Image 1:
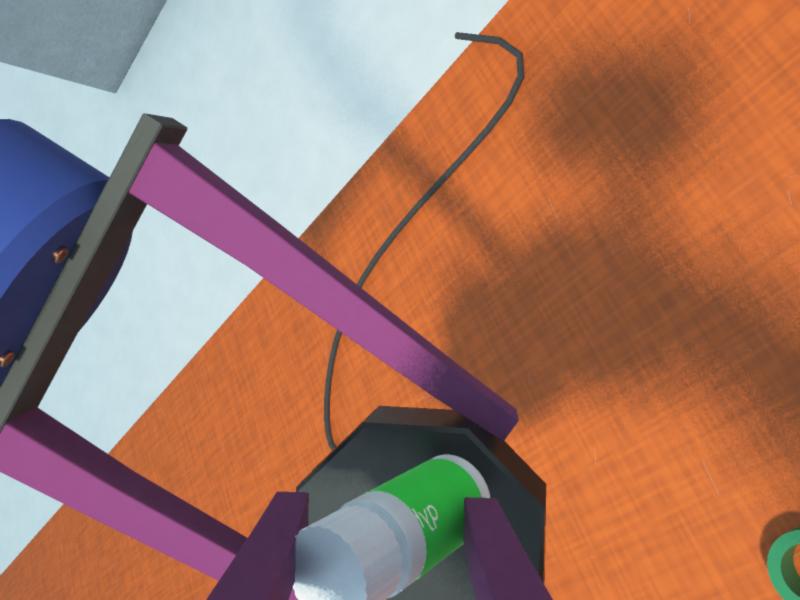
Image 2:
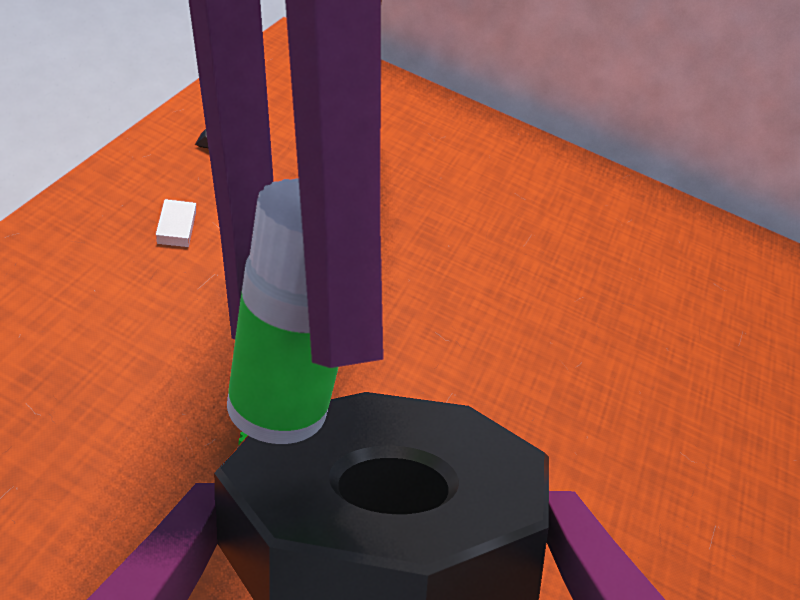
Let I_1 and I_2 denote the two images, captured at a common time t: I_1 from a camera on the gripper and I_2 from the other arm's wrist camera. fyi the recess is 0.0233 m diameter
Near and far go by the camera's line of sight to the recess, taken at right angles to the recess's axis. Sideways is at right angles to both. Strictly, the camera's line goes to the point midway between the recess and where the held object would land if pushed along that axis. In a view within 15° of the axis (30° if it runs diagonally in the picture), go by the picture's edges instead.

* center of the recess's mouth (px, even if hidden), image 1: [391, 535]
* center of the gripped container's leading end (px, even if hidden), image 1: [457, 493]
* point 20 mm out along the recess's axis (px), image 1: [372, 571]
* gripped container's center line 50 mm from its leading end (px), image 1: [328, 574]
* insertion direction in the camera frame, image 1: [0.22, -0.13, 0.97]
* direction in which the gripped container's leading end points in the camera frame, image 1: [0.56, -0.09, 0.82]
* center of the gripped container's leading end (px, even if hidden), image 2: [276, 412]
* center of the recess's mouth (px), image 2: [394, 477]
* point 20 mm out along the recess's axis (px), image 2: [399, 389]
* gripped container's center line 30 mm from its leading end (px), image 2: [297, 302]
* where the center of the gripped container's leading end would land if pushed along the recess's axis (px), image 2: [276, 455]
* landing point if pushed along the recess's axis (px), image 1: [462, 478]

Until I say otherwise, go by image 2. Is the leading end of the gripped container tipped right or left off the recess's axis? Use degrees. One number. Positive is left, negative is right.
9.1

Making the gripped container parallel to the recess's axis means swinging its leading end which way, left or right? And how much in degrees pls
right, 9.1°

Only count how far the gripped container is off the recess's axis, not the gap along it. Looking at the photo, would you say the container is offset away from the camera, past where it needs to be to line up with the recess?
Yes

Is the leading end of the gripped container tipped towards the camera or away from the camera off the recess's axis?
away

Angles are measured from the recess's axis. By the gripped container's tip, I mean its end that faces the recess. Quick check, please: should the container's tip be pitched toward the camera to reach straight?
Yes

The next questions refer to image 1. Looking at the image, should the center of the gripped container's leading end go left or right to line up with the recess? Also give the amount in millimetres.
left, 11 mm
